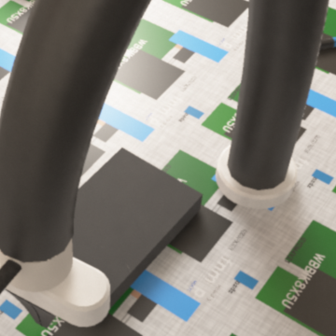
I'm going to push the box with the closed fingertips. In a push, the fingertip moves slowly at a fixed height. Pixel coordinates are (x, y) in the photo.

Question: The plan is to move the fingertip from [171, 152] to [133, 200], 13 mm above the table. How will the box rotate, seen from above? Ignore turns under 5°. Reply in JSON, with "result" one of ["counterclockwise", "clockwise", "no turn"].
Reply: {"result": "no turn"}
